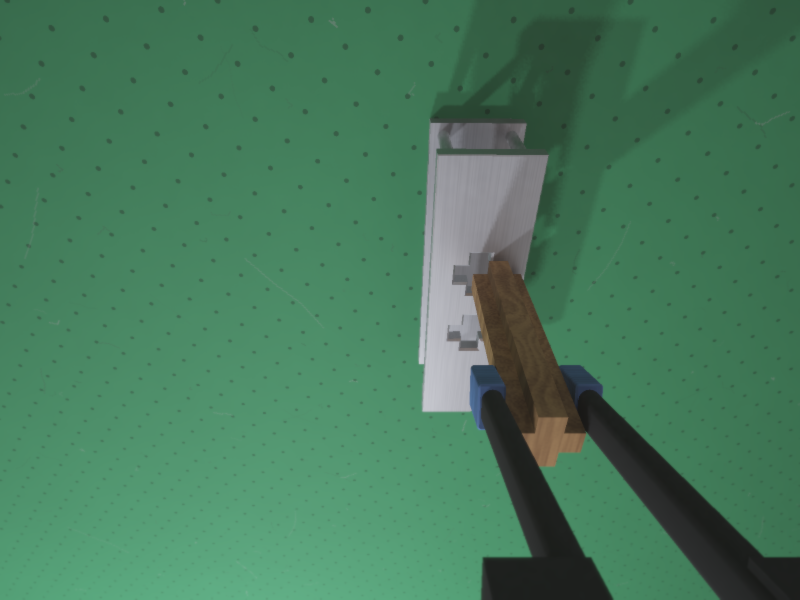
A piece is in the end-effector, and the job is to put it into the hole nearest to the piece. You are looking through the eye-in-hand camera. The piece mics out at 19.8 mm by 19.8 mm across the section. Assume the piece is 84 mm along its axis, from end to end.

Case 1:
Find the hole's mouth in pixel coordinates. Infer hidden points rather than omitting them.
(479, 274)
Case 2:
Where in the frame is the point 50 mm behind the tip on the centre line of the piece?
(520, 360)
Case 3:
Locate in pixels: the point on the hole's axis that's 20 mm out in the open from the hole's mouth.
(486, 304)
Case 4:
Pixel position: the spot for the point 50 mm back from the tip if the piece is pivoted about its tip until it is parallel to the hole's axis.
(521, 367)
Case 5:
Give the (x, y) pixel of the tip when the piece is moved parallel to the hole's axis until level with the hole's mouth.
(495, 279)
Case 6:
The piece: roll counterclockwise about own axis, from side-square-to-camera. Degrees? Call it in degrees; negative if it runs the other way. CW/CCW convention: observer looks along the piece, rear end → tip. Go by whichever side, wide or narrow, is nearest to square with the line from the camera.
-21
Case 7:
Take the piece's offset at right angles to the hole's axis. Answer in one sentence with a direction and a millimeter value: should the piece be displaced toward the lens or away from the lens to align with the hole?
It should be displaced 4.5 mm toward the lens.
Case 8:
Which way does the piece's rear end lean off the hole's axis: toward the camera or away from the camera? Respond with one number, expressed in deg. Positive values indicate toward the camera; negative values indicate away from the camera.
4
